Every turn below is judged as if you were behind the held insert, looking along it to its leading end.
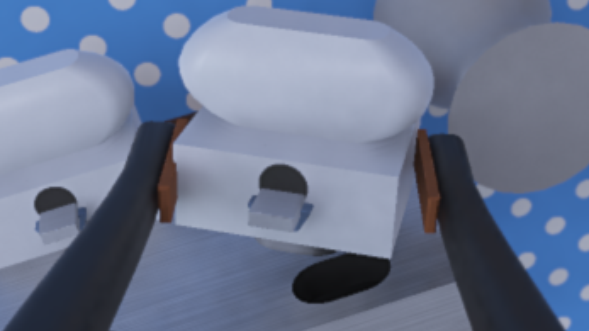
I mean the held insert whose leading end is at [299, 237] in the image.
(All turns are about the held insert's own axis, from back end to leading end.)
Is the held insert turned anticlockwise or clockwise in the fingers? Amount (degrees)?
Clockwise, 13°
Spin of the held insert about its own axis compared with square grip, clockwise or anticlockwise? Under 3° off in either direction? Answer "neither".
Clockwise
